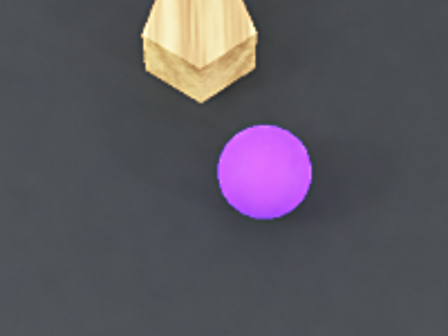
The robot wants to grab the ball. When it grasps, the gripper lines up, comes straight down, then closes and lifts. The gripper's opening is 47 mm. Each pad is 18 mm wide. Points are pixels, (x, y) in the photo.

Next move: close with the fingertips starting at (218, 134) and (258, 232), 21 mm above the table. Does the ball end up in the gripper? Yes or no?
Yes
